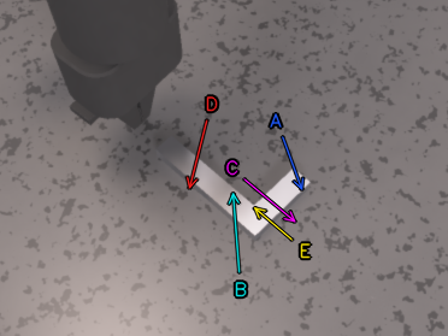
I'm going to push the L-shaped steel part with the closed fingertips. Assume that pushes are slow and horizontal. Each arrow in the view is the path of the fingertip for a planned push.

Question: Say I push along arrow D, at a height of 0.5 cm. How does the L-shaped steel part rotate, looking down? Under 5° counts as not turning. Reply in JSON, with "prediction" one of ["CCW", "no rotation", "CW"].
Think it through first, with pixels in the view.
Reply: The push goes from (206, 120) to (189, 187).
In the view, it goes mostly down.
The center of mass is at (232, 189).
The push's line passes left of the center of mass.
Pushing down, left of the center of mass, turns it counterclockwise.
Answer: {"prediction": "CCW"}
